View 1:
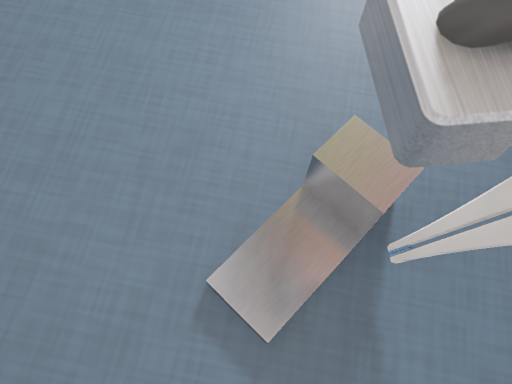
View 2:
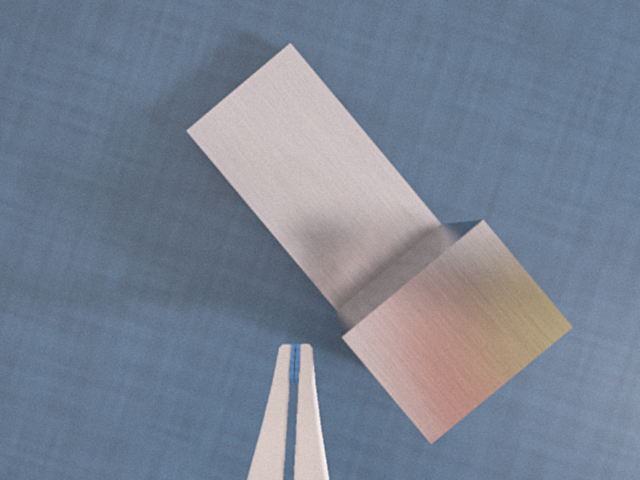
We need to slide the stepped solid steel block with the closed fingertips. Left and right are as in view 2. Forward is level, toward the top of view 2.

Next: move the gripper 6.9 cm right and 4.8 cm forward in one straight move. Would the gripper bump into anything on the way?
Yes
